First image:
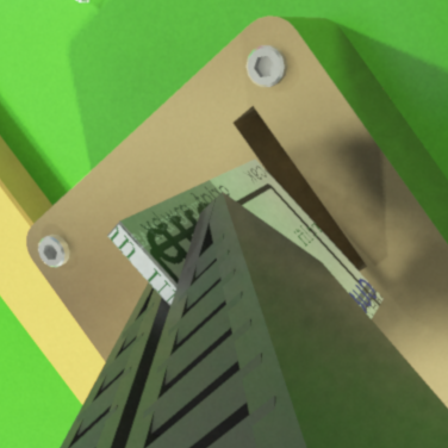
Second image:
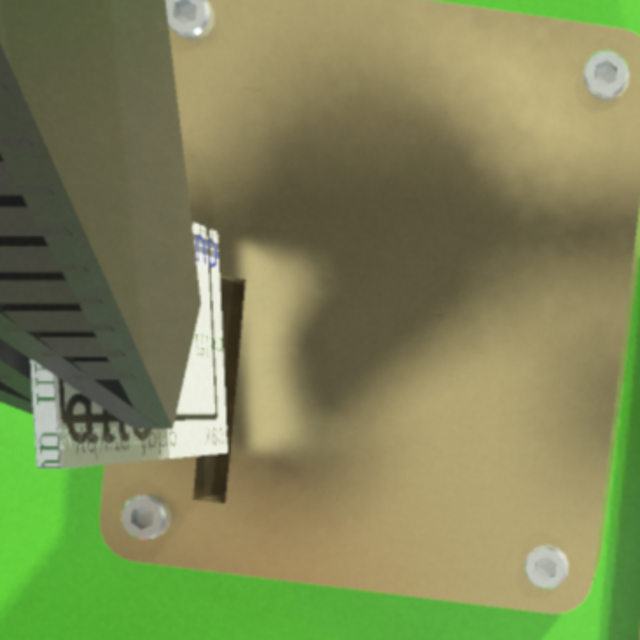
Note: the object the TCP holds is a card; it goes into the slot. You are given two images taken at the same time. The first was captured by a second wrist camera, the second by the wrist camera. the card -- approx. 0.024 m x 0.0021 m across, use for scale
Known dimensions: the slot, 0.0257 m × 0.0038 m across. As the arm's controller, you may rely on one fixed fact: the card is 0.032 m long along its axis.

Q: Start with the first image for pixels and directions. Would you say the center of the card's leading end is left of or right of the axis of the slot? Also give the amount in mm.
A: 3 mm right
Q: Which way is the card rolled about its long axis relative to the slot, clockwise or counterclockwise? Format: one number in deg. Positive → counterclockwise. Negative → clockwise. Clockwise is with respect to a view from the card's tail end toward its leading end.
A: 8
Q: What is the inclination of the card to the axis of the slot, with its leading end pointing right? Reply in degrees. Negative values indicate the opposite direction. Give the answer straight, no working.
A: 0
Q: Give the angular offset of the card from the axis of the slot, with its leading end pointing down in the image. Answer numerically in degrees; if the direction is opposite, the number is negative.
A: 0
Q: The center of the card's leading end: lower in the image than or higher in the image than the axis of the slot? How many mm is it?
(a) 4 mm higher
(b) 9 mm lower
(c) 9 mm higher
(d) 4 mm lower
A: d
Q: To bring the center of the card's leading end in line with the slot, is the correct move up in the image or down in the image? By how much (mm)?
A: 4 mm up
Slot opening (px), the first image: [299, 193]
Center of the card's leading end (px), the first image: [313, 233]
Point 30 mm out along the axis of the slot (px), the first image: [196, 263]
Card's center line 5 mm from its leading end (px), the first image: [301, 243]
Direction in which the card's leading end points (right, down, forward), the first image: [0.39, -0.29, 0.87]
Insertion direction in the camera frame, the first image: [0.39, -0.29, 0.87]
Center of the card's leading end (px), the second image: [213, 343]
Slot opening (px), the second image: [219, 390]
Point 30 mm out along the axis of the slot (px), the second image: [68, 383]
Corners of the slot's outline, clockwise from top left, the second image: [212, 274], [246, 279], [225, 503], [192, 499]
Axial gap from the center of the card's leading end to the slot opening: 3 mm
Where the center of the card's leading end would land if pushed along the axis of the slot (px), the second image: [225, 345]
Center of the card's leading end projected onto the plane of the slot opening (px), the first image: [320, 226]
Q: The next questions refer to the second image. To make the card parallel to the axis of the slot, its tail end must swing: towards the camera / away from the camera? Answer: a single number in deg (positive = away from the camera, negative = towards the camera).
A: 0
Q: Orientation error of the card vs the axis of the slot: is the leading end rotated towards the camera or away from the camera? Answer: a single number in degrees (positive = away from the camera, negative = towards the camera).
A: 0
